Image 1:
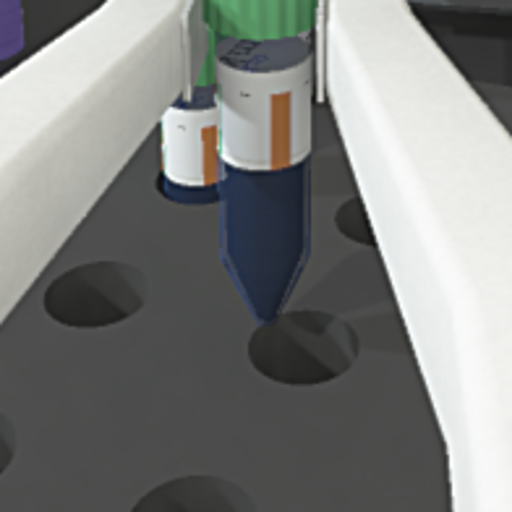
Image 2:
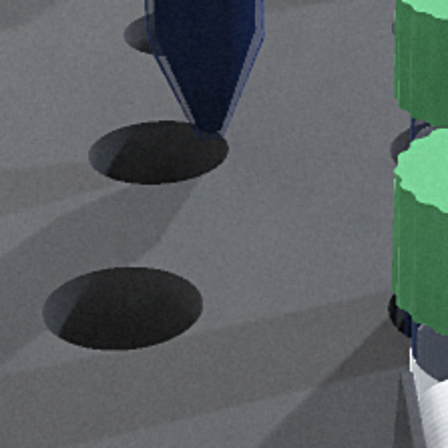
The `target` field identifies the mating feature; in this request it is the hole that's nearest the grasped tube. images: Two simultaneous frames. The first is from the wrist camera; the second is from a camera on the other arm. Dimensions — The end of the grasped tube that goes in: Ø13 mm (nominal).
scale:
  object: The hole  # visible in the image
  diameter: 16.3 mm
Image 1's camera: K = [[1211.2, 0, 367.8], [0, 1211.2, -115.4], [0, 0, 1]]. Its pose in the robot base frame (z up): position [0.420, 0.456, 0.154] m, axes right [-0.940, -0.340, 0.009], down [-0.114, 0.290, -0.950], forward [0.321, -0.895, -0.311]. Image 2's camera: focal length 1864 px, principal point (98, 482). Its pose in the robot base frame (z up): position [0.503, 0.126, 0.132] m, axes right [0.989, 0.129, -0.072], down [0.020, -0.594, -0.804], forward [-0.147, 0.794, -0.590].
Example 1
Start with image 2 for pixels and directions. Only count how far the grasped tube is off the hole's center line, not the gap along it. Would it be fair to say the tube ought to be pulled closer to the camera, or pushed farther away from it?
pushed
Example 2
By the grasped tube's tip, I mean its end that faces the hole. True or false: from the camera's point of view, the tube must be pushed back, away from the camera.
True
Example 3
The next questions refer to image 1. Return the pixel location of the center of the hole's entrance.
(303, 346)
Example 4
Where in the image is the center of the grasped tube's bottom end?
(266, 319)
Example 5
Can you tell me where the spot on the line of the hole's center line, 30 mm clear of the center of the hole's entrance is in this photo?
(302, 165)
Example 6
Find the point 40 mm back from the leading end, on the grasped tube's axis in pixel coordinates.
(263, 74)
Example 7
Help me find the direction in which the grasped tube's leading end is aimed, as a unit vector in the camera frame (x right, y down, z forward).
[-0.02, 0.95, 0.31]
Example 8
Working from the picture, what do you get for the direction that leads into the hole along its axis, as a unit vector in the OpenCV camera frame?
[-0.01, 0.95, 0.31]
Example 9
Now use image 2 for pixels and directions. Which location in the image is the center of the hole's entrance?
(158, 151)
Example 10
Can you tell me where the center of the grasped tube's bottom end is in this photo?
(210, 134)
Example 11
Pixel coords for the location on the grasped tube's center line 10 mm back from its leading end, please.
(206, 51)
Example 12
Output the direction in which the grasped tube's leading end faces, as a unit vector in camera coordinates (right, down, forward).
[0.08, 0.80, 0.59]
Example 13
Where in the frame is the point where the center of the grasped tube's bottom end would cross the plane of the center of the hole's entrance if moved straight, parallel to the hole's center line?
(211, 153)
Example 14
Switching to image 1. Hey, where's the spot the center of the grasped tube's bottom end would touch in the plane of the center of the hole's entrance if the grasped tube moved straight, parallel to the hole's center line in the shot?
(266, 333)
